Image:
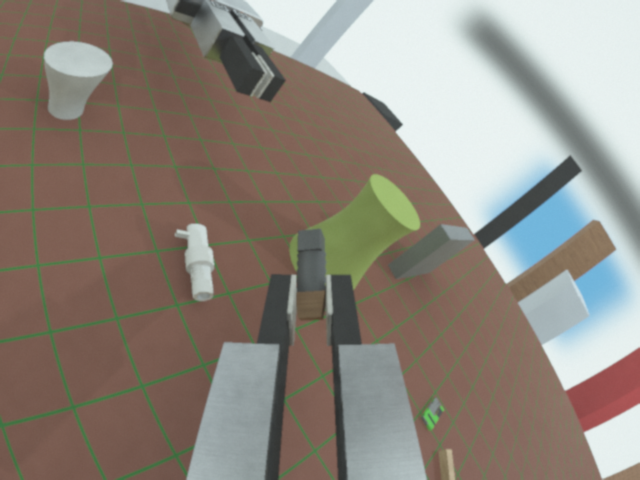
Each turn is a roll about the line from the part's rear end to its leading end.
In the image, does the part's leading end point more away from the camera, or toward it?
away
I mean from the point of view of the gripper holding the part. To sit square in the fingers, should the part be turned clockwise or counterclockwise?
clockwise
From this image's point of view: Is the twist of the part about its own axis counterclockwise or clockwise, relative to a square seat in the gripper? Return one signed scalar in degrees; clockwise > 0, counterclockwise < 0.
-12
